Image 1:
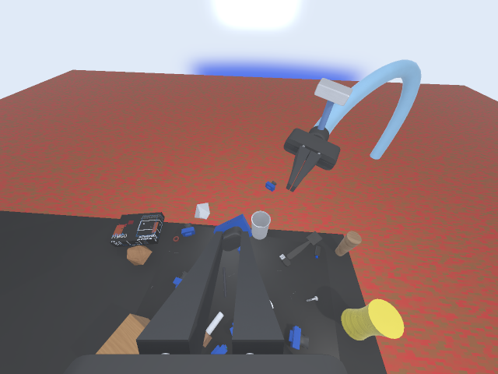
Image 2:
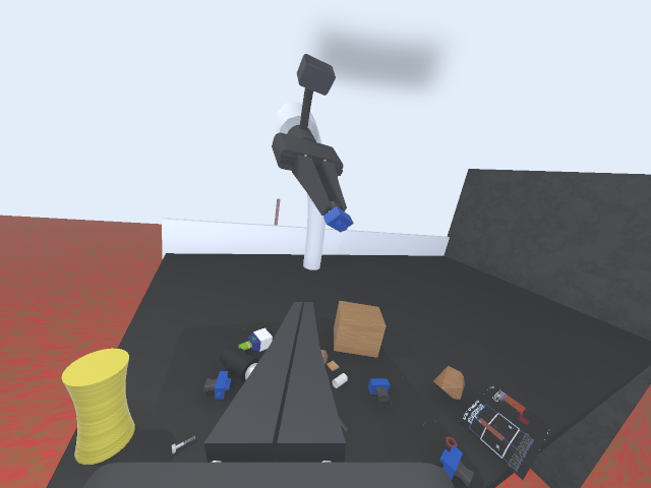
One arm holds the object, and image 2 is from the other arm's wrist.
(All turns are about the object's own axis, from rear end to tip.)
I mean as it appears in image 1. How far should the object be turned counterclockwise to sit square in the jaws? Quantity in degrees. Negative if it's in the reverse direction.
-26
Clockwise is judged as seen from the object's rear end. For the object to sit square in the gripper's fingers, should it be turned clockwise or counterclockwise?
clockwise
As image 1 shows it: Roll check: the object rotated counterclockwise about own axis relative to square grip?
yes
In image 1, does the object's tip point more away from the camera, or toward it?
away
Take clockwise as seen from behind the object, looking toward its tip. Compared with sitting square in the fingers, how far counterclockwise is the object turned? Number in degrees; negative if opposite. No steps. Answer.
26
